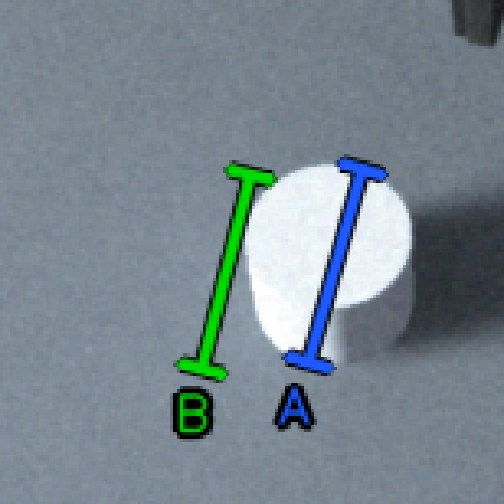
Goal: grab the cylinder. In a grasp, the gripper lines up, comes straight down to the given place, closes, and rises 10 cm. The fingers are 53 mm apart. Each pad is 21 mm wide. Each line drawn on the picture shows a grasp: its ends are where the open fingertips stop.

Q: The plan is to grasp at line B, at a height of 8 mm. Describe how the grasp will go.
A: A finger catches its edge, and pushes it aside.
